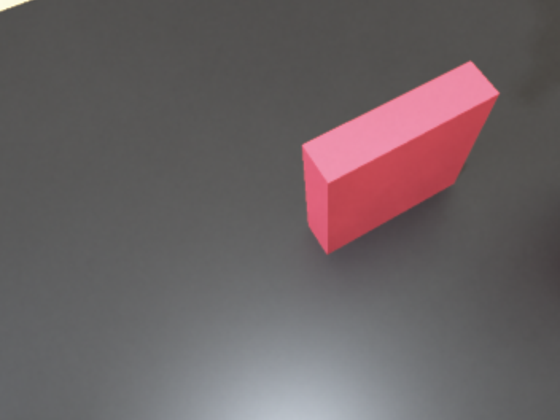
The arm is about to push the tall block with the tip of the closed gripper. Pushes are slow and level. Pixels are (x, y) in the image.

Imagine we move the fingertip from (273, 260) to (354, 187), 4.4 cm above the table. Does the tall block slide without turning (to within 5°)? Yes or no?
Yes
